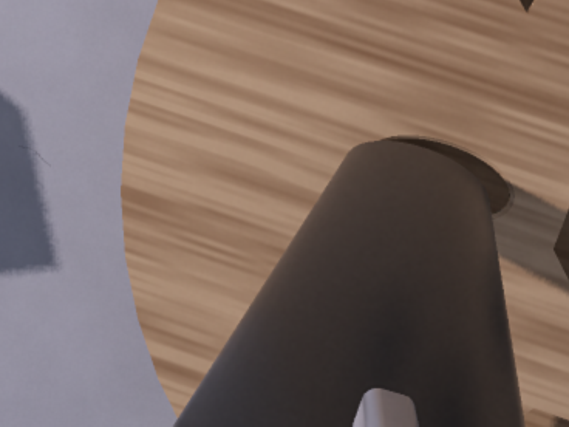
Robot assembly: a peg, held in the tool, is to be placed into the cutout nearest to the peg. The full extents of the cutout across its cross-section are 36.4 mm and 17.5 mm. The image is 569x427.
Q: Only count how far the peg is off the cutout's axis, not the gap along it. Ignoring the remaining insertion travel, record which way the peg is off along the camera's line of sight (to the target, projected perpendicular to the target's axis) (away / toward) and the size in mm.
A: Toward, 2.0 mm

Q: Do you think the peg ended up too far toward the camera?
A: Yes

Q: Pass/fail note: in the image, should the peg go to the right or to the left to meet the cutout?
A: To the right

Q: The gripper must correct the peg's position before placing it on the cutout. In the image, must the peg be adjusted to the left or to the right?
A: To the right

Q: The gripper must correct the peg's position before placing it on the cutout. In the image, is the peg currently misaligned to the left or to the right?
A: To the left

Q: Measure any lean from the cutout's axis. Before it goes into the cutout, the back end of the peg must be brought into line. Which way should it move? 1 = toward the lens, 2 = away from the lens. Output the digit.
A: 2

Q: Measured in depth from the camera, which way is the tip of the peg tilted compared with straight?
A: Away from the camera

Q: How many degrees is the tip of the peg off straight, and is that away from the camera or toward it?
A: 2.5°, away from the camera

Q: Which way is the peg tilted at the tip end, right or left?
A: Right

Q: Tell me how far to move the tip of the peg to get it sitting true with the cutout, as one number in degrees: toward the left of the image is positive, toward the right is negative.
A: 2.8°

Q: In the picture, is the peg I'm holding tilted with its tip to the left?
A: No
